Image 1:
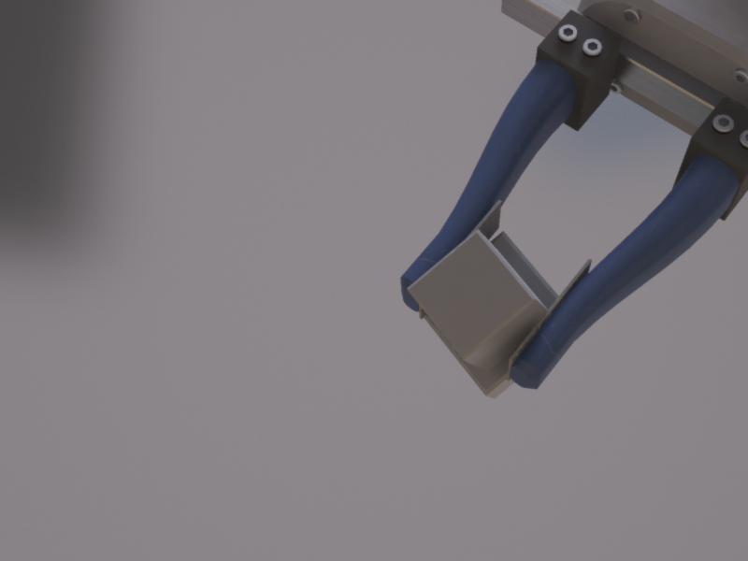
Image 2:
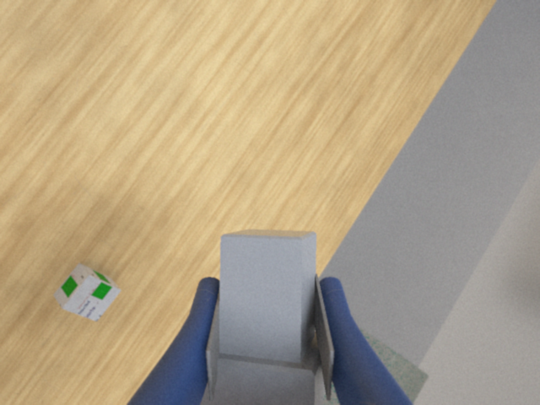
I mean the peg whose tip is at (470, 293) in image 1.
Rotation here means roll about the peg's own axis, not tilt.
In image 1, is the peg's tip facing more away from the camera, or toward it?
toward

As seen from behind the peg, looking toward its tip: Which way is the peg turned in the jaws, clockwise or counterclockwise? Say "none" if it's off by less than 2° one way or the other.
counterclockwise

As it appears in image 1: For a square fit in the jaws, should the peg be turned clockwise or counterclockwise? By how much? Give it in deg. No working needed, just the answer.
counterclockwise, 15.8°

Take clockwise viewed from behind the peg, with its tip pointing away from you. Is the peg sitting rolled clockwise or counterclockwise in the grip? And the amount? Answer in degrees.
counterclockwise, 15.8°
